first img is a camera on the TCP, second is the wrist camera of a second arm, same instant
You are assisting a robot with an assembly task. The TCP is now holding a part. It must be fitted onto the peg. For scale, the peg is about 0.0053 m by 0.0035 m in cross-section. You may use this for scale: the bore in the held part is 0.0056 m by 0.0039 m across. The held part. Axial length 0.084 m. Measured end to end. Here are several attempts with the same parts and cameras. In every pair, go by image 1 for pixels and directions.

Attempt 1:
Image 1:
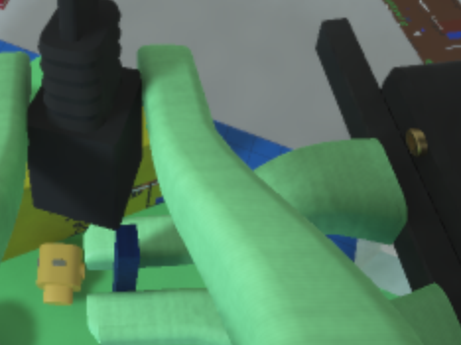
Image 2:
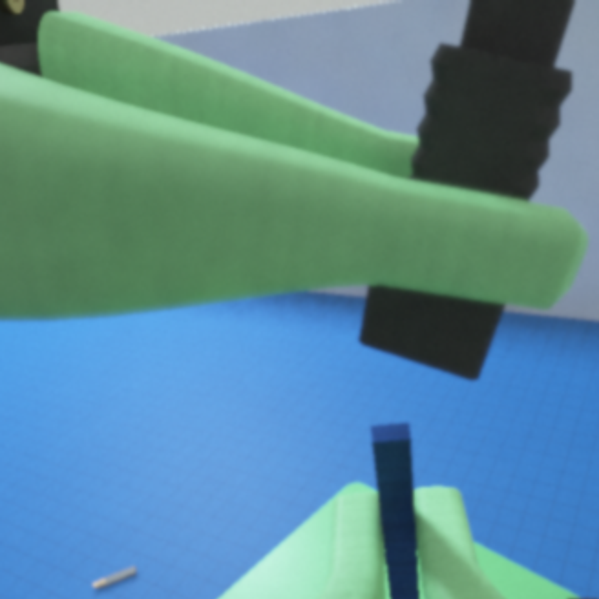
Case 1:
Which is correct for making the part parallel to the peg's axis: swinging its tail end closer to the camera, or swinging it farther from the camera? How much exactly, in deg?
Closer, 15°
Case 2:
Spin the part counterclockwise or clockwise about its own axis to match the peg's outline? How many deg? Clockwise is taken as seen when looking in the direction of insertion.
Counterclockwise, 21°
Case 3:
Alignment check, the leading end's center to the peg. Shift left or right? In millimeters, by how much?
Right, 6.3 mm
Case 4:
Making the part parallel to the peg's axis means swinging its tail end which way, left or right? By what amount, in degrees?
Right, 2°
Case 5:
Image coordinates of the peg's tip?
[127, 240]
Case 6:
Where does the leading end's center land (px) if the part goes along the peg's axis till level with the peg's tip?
[90, 205]

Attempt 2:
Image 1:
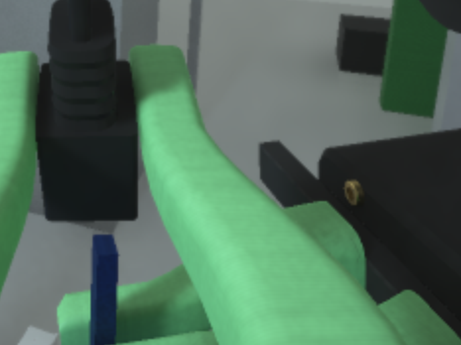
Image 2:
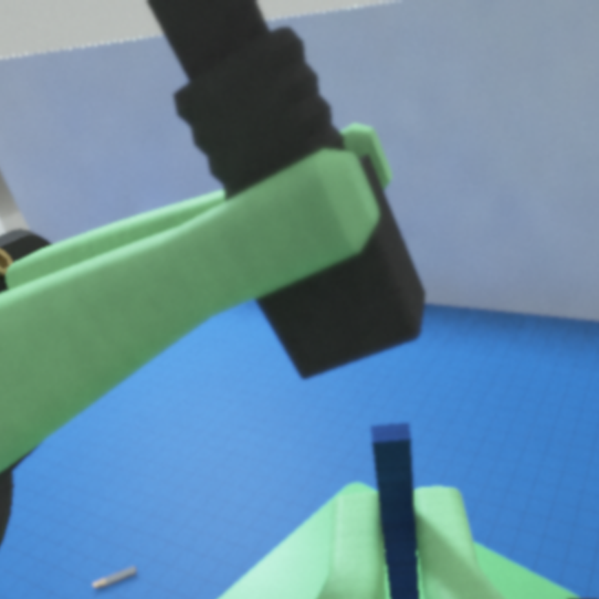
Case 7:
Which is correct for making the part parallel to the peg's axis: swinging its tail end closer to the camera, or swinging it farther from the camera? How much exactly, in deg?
Farther, 20°
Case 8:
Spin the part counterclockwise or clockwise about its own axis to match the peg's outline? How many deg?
Counterclockwise, 8°
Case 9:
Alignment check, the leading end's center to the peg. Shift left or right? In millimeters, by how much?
Right, 2.7 mm
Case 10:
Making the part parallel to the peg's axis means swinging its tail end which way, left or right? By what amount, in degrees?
Right, 3°
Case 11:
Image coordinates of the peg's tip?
[105, 244]
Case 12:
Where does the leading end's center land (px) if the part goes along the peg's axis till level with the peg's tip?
[88, 253]

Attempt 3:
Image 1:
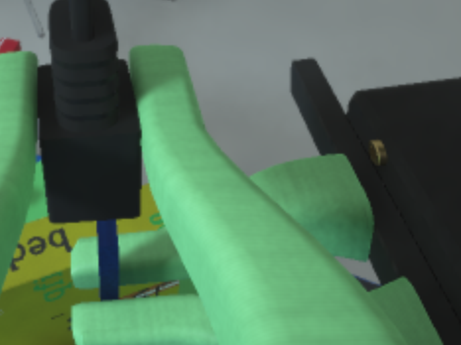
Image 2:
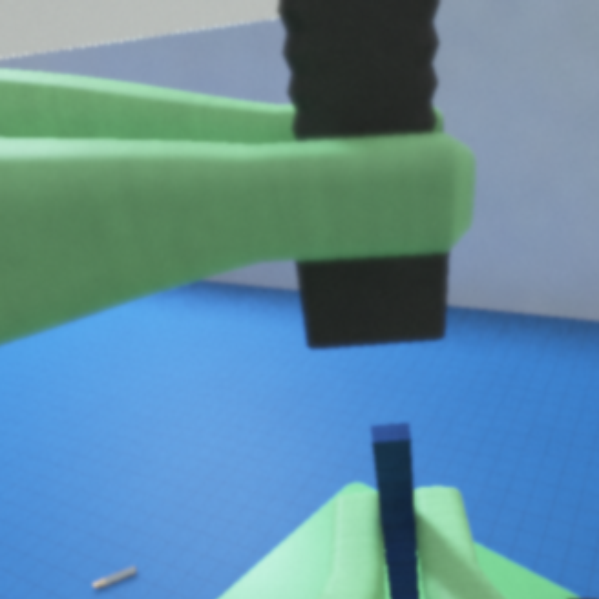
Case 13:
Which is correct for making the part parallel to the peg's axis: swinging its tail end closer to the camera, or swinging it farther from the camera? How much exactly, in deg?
Closer, 3°
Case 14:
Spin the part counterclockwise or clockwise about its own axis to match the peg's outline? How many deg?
Clockwise, 3°
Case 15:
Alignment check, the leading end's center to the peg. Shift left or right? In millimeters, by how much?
Right, 2.4 mm
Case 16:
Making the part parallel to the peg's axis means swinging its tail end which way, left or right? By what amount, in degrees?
0°
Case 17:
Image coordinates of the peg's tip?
[107, 231]
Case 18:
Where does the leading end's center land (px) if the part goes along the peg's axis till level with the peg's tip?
[93, 237]

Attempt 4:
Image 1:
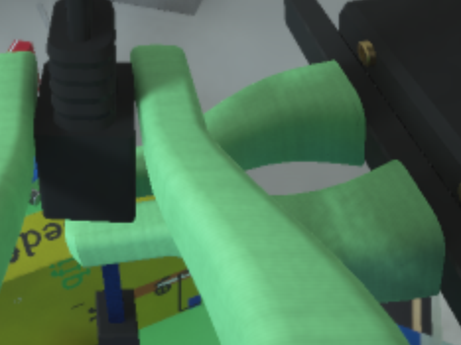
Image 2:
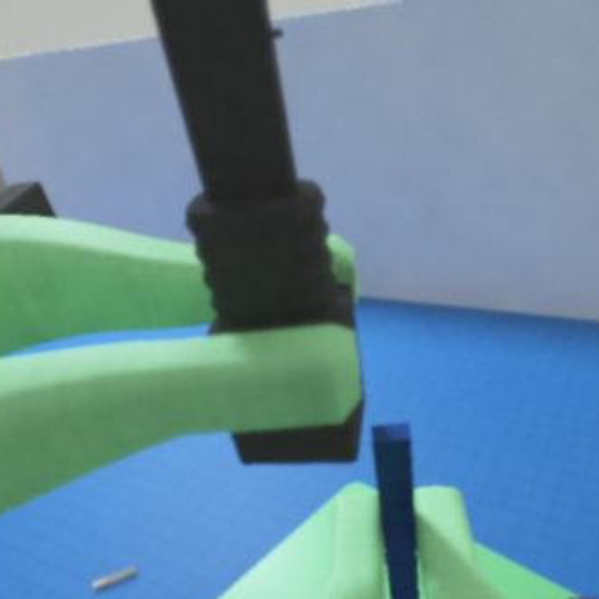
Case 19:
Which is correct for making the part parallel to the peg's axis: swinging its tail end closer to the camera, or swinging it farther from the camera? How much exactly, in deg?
0°
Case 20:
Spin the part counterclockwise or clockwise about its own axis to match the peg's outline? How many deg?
Counterclockwise, 5°
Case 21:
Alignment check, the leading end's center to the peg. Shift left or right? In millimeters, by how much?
Right, 1.6 mm
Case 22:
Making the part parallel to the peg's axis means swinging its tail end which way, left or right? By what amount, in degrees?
Left, 3°
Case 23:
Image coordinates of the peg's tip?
[93, 130]
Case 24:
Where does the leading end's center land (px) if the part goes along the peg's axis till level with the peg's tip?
[91, 183]
